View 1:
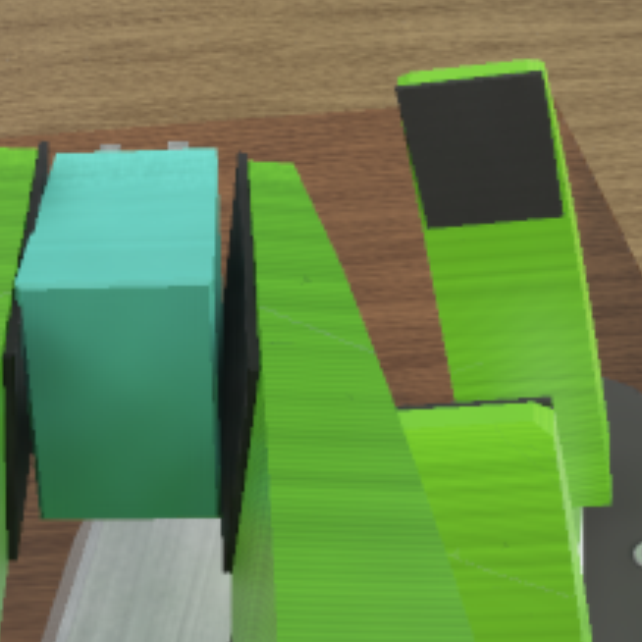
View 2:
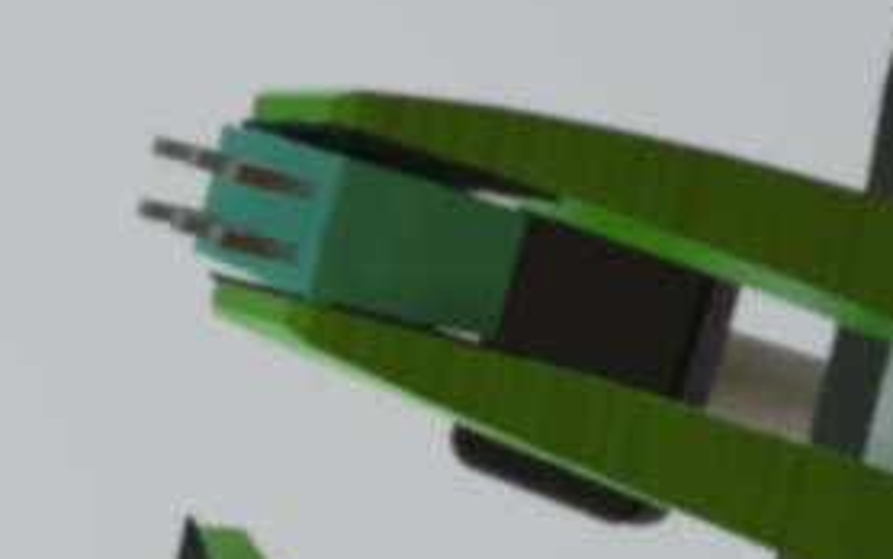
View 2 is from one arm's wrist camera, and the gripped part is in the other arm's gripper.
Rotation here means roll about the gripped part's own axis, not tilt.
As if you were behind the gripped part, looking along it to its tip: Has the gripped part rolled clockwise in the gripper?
no
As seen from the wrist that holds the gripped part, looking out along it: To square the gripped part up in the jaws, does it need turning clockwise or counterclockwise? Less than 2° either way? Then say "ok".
clockwise
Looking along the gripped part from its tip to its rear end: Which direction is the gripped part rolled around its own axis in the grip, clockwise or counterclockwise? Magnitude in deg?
clockwise, 6°
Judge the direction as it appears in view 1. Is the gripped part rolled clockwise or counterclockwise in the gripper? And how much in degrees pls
counterclockwise, 6°
